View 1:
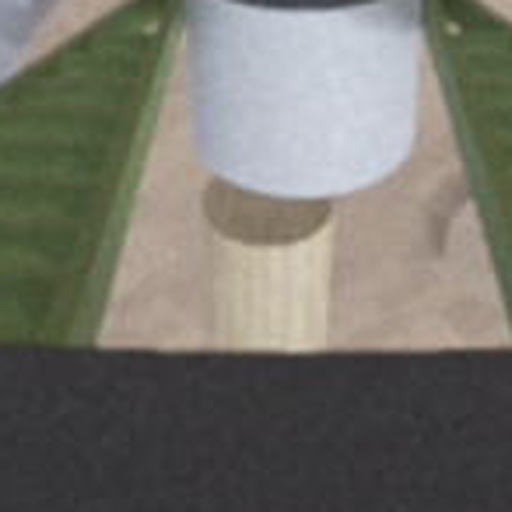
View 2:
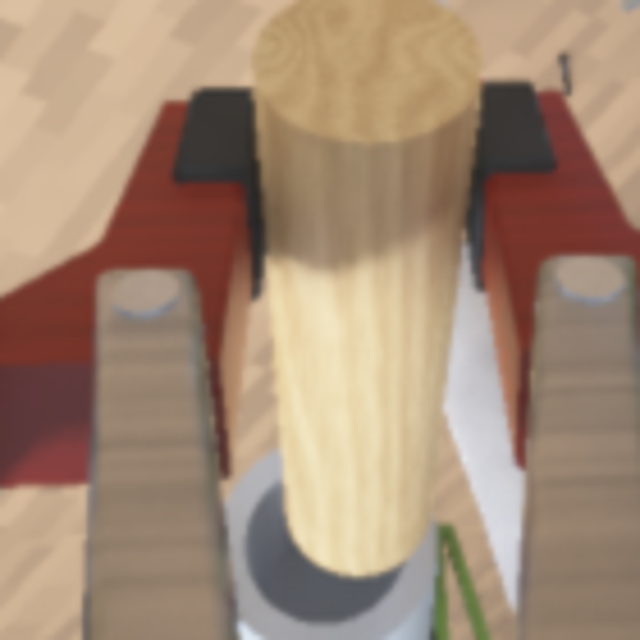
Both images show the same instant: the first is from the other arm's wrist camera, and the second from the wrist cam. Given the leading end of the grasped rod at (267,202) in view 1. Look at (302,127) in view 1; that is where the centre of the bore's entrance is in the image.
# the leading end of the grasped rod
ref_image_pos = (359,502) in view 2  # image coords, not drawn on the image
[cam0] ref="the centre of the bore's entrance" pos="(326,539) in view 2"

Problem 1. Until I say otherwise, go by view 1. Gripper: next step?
Tilt the grasped rod's tail end 3° toward the camera, pivoting on its tip. Shift the grasped rod 4.7 mm right. Then slide it straight in.
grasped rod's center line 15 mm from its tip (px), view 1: (265,277)
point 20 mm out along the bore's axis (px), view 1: (301,240)
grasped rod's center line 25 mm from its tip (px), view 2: (361,399)
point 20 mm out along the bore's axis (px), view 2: (319,476)
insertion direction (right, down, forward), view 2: [0.00, 0.66, 0.75]
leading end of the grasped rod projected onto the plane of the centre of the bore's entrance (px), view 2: (361,541)
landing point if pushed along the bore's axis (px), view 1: (266,128)
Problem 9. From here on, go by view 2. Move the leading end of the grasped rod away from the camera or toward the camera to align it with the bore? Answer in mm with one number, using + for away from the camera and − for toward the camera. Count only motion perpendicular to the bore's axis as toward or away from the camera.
0.7
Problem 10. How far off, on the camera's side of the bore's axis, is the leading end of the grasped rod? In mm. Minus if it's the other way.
0.7
